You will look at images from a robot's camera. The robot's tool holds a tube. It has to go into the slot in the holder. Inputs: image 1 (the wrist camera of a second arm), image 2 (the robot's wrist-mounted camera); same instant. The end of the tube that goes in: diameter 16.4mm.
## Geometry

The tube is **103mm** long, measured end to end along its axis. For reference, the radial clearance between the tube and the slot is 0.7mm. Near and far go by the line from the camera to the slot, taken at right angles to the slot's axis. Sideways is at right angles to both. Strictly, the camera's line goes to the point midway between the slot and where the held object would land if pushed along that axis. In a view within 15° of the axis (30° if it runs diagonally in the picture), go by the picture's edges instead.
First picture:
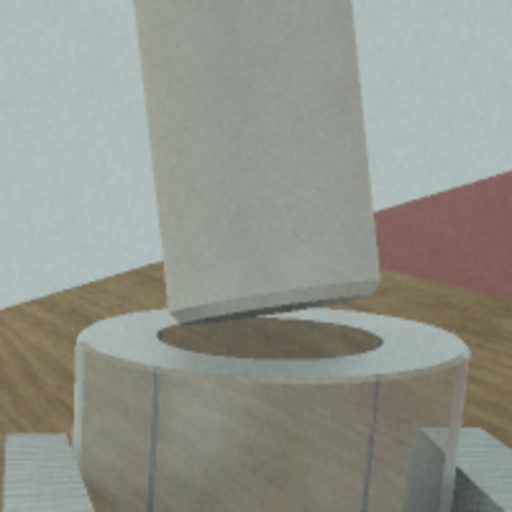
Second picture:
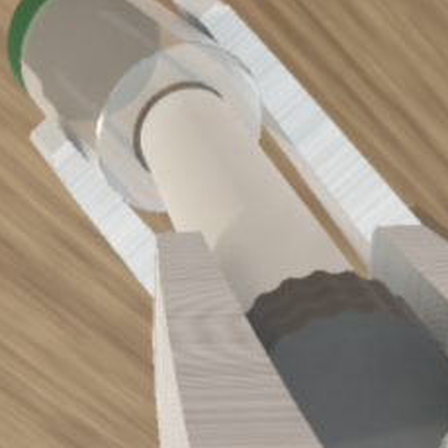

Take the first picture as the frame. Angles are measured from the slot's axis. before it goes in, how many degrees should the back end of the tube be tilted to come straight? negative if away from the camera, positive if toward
+12°

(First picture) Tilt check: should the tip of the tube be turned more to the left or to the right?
left

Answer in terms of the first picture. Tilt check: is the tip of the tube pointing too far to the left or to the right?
right
